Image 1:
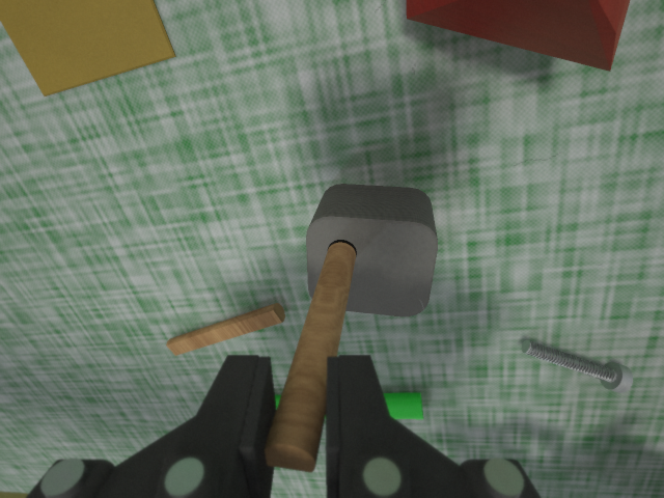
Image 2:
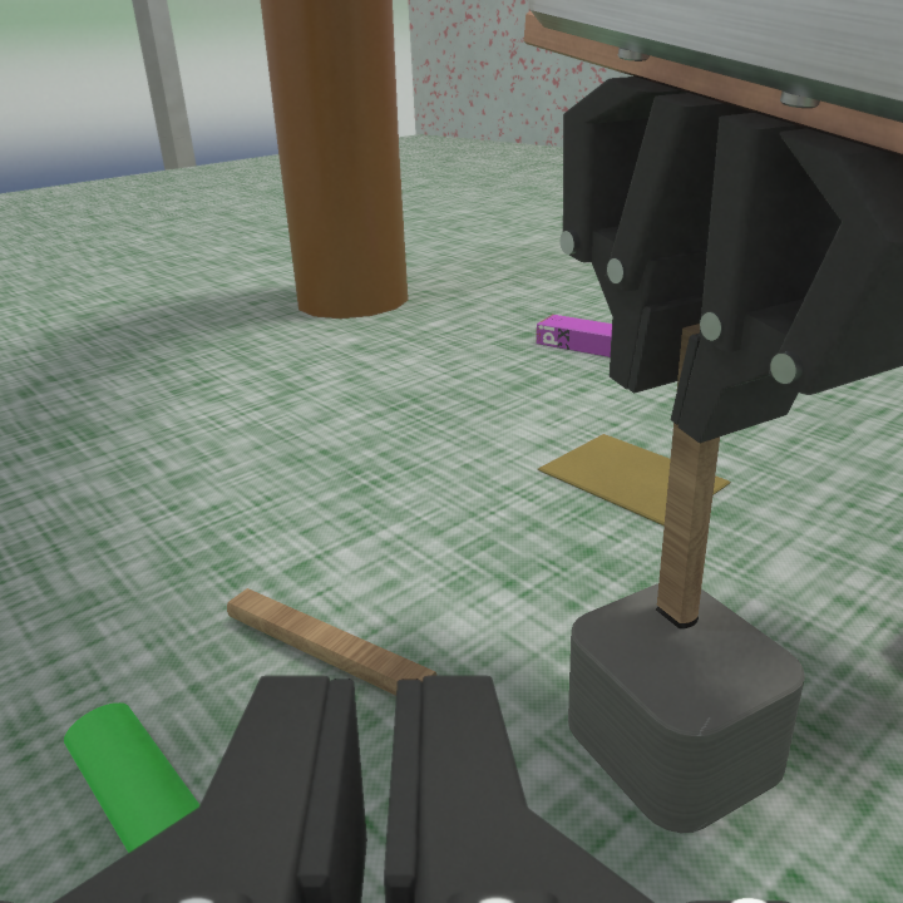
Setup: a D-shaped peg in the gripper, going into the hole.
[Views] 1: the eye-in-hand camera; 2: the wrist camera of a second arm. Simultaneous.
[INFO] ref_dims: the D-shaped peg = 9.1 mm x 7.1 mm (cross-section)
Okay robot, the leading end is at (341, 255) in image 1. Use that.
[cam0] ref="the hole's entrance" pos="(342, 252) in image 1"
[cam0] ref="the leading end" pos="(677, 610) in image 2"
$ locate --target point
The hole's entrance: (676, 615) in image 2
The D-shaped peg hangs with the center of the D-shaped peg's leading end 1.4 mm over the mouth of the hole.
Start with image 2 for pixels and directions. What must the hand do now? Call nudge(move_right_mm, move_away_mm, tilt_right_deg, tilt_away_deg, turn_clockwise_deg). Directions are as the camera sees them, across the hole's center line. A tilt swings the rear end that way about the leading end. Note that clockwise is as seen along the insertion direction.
nudge(0.0, 0.0, 0, 0, 0)
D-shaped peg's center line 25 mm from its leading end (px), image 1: (328, 306)
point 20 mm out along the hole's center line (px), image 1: (332, 290)
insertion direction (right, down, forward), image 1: [0.15, -0.51, 0.85]
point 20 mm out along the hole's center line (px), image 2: (684, 540)
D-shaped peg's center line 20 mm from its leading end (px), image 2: (685, 534)
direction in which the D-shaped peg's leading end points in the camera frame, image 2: [0.04, 0.89, 0.46]
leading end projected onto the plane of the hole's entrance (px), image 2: (676, 615)
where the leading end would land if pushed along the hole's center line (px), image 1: (342, 252)
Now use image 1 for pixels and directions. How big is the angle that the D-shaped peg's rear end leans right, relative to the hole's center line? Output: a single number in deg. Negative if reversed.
0
